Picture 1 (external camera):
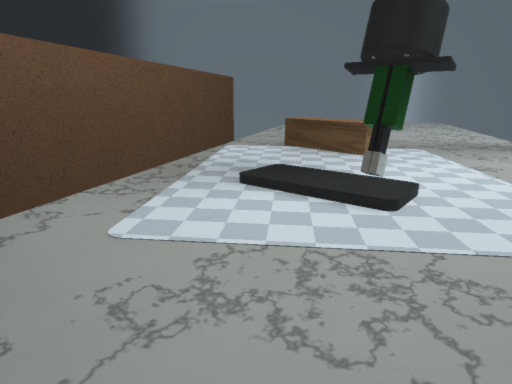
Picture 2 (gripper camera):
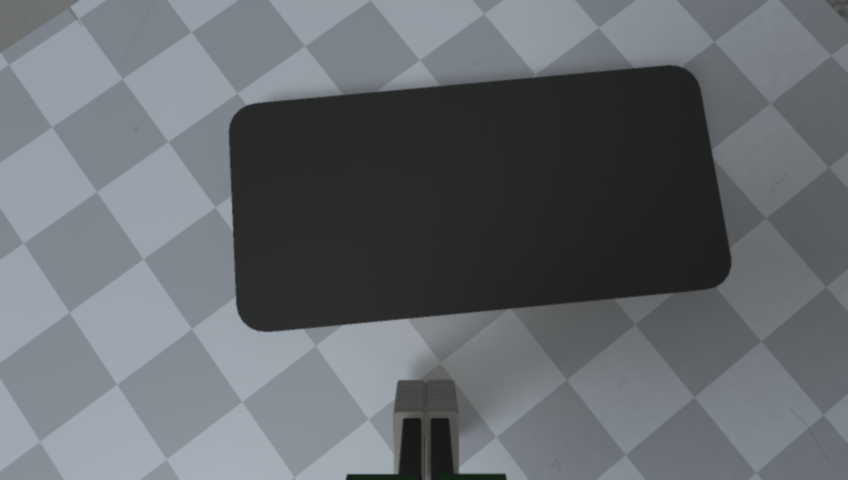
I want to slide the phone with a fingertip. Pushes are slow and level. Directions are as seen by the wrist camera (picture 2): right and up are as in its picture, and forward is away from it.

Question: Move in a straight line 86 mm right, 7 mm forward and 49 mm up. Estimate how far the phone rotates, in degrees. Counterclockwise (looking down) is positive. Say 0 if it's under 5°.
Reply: 12

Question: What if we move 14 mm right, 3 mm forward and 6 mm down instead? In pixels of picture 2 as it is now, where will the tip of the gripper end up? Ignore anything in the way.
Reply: [469, 429]
